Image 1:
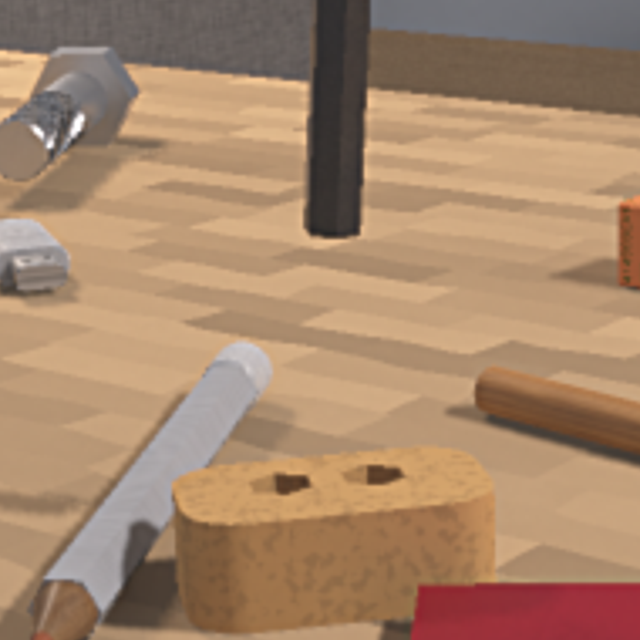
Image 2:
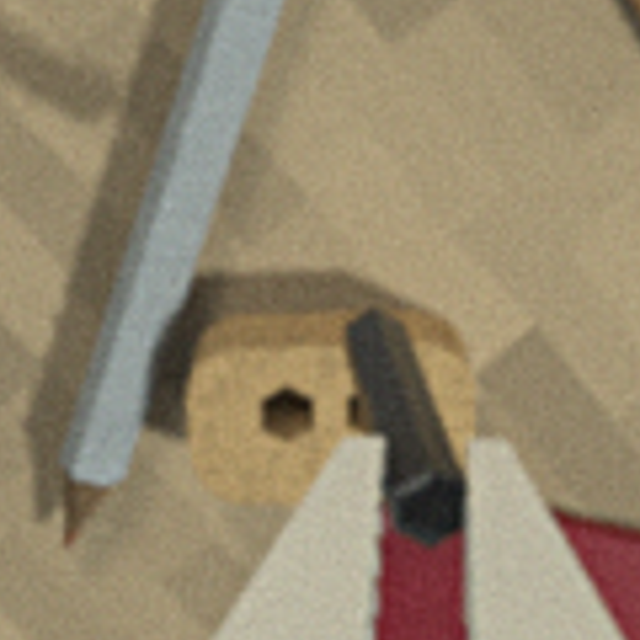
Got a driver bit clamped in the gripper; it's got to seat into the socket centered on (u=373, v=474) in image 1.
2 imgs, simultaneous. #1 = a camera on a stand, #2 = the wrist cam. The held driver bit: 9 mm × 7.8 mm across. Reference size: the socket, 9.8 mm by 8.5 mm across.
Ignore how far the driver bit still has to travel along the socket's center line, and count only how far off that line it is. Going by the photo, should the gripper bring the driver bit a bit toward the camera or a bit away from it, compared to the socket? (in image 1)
A bit toward the camera, 22 mm.

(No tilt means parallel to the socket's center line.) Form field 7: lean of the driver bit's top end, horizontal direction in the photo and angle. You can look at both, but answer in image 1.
Right, 4.5°

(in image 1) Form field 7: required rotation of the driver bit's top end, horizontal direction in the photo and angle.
Left, 4.5°

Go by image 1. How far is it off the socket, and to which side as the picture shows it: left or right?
5 mm to the left
